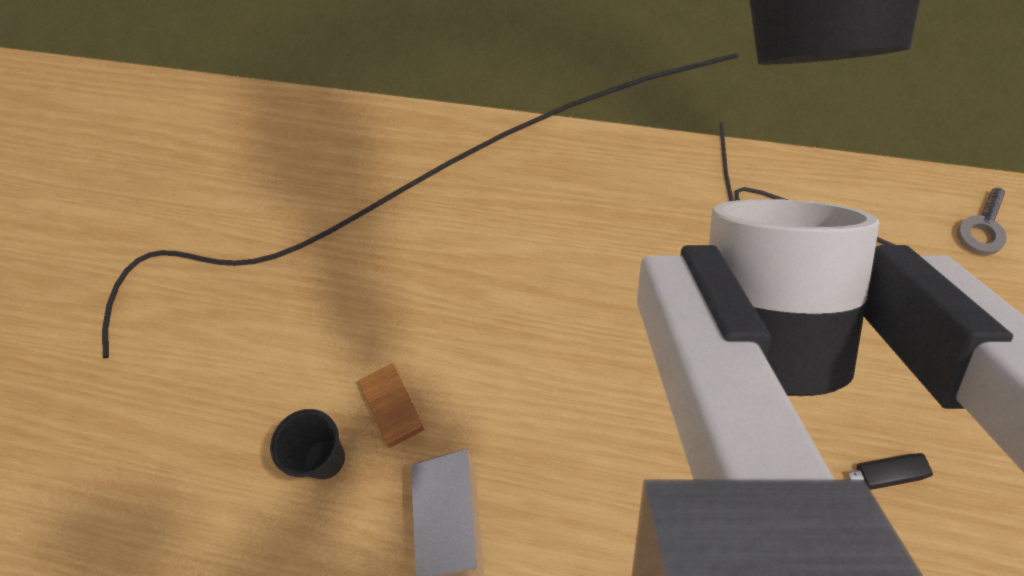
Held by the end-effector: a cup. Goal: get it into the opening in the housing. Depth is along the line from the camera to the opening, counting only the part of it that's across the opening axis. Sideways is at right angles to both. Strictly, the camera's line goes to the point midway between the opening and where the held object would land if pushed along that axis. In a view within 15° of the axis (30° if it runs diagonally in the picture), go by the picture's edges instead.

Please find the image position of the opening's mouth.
(792, 212)

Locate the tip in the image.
(830, 56)

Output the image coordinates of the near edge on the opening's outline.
(789, 225)

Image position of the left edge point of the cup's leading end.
(758, 64)

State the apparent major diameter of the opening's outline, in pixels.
144 px

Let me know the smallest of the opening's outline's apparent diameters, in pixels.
25 px

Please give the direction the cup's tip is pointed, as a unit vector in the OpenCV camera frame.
[0.07, 0.97, 0.23]

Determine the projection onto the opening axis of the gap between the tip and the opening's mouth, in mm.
29.0 mm

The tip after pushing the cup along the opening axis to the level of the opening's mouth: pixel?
(808, 225)

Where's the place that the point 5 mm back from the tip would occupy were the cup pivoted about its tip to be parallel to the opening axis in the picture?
(835, 24)

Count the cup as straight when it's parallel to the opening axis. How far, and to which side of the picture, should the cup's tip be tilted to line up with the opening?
6° to the left

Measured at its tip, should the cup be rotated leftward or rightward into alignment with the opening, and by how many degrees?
Leftward, 6°

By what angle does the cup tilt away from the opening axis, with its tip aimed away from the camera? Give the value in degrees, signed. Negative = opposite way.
-2

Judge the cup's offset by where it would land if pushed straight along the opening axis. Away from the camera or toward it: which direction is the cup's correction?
Away from the camera.

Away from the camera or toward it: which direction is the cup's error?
Toward the camera.

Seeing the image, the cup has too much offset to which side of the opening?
The right

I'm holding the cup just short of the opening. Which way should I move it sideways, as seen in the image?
Left.

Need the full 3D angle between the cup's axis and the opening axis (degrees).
6°
